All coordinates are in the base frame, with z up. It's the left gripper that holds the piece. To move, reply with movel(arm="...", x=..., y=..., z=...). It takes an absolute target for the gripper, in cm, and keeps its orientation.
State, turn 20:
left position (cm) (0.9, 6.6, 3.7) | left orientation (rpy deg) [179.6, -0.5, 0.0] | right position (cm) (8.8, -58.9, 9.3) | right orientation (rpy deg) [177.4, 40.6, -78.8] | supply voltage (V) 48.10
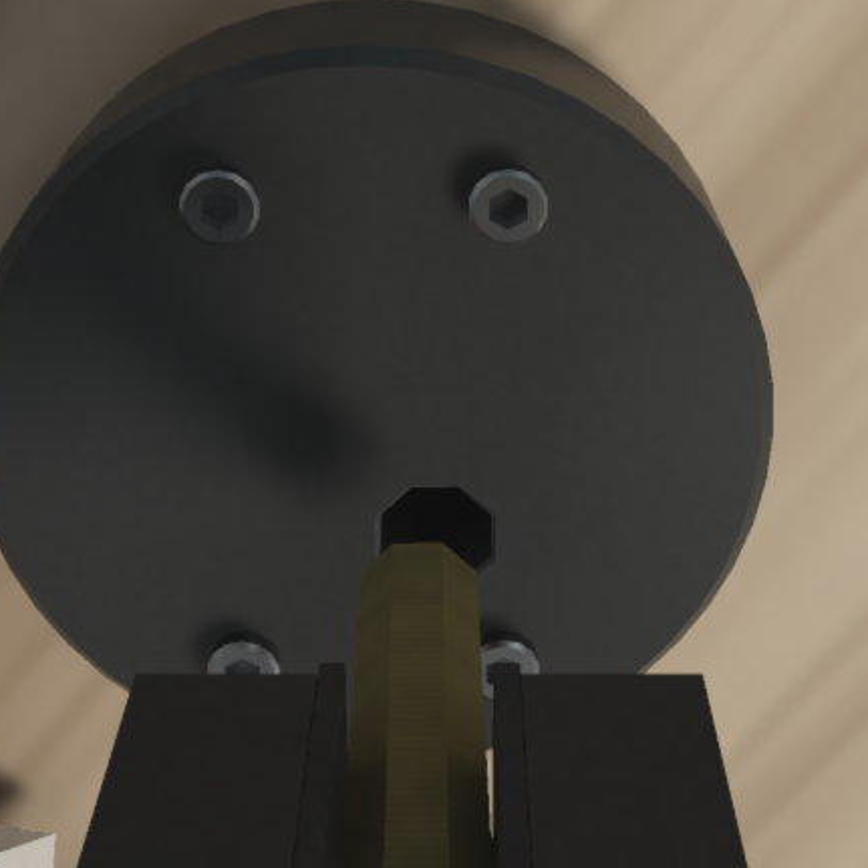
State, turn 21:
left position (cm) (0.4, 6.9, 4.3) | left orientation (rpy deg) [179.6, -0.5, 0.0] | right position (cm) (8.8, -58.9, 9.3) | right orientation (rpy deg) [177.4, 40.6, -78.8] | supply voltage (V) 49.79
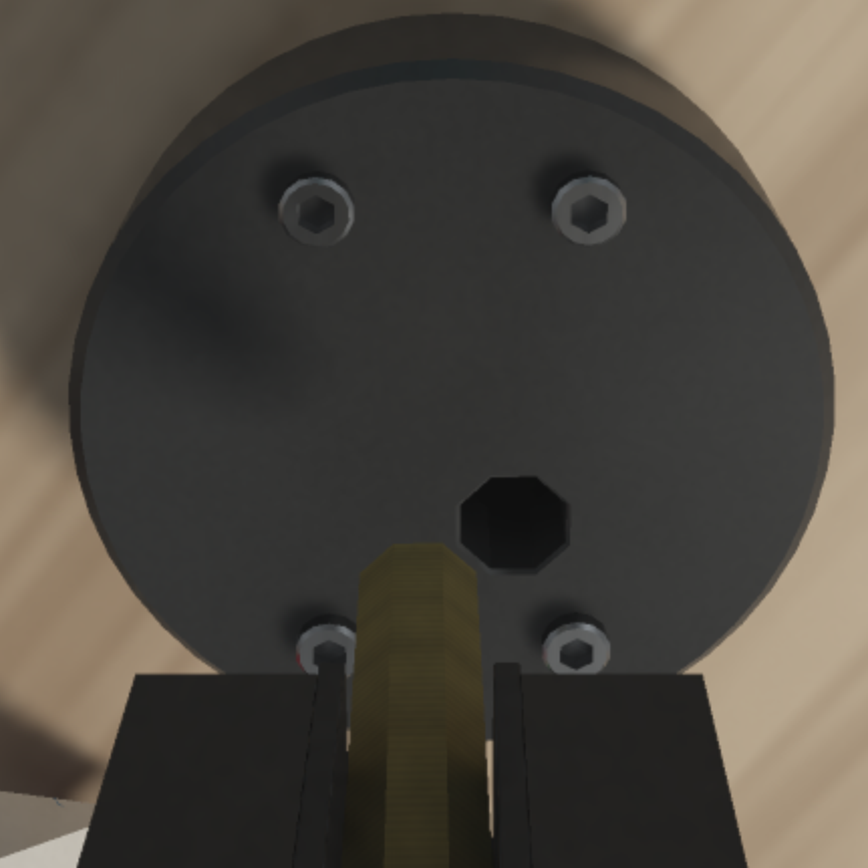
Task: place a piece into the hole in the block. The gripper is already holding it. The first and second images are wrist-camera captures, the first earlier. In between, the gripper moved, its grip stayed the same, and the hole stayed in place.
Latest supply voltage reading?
49.79 V

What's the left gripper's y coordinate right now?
6.9
